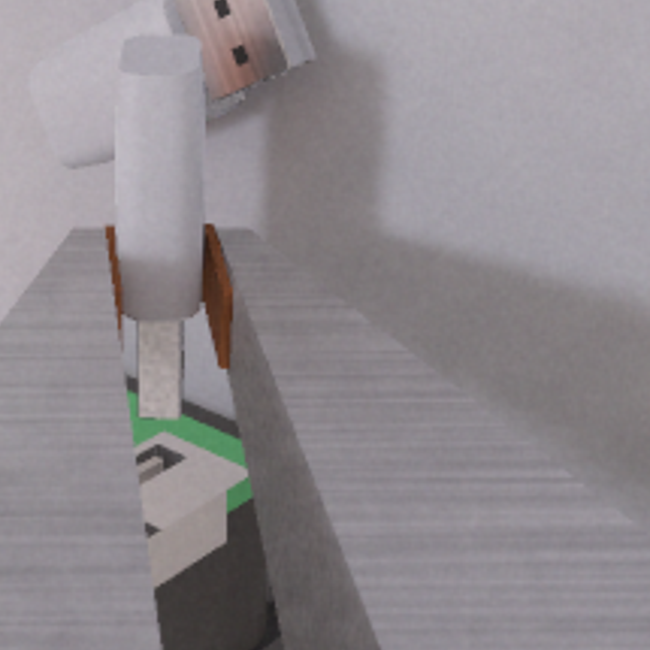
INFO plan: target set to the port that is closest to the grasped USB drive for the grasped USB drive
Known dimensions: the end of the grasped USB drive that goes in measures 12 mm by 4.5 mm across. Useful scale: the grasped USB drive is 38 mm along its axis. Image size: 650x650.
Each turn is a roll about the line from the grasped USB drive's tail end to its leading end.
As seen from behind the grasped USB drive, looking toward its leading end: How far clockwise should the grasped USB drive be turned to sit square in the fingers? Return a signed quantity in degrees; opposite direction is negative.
-7
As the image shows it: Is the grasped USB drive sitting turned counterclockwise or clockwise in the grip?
clockwise
